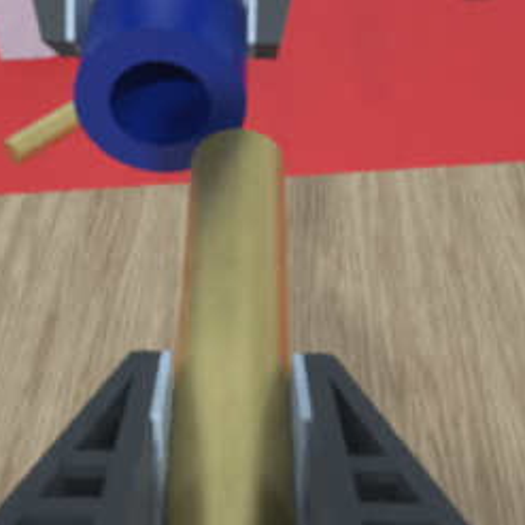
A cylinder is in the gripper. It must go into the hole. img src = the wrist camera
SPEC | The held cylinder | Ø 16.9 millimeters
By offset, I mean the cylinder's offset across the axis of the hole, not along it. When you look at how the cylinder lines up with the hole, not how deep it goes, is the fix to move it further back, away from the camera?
No
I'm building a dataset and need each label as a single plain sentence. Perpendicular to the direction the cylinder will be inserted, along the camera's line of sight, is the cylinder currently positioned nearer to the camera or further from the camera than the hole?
It is positioned further from the camera.
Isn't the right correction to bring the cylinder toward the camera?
Yes
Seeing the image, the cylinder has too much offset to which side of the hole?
The right
